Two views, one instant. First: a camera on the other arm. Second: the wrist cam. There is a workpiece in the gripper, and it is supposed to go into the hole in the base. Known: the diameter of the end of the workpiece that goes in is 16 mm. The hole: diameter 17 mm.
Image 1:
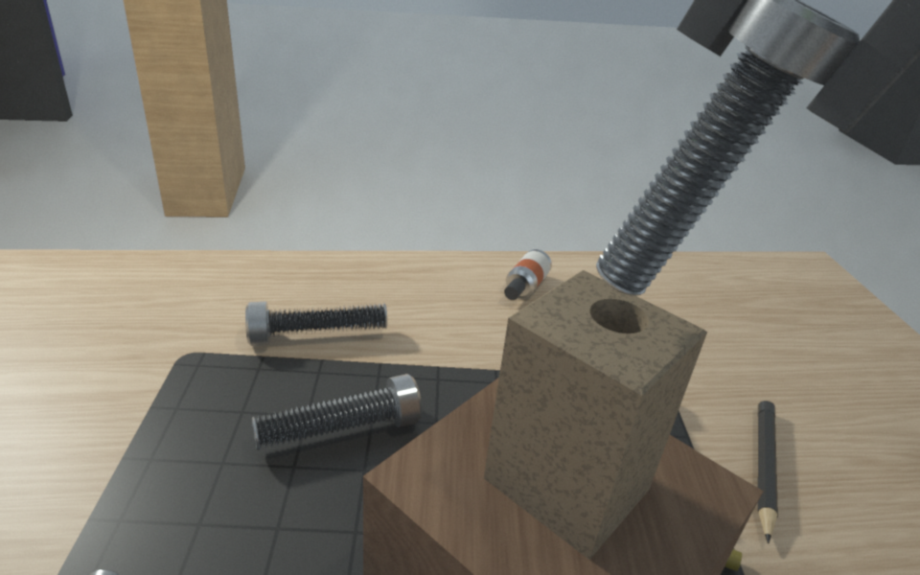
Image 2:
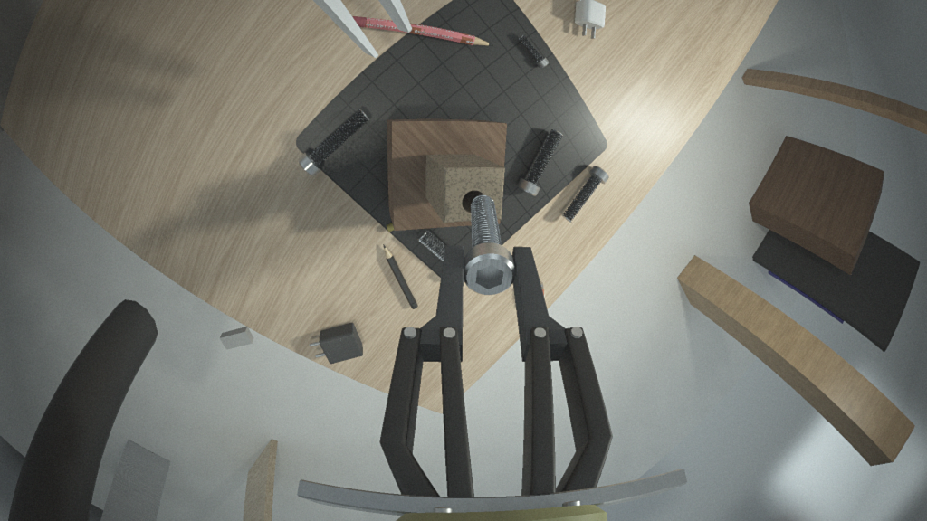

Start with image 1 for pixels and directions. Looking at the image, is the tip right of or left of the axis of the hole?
Left

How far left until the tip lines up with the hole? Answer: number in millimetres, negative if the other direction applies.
-2.5

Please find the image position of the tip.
[619, 278]

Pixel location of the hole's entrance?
[619, 315]

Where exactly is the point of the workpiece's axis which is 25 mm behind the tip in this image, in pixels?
[670, 206]

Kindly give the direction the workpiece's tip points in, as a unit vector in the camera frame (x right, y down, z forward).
[-0.38, 0.73, 0.56]

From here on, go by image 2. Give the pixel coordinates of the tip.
[482, 205]

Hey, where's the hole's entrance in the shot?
[473, 202]

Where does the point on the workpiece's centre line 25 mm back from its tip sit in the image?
[484, 223]

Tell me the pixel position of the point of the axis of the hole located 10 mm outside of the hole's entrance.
[478, 205]

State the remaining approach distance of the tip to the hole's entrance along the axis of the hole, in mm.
12.4 mm

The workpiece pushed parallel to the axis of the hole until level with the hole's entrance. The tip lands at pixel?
[477, 200]

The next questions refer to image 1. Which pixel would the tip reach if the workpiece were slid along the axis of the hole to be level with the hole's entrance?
[610, 313]
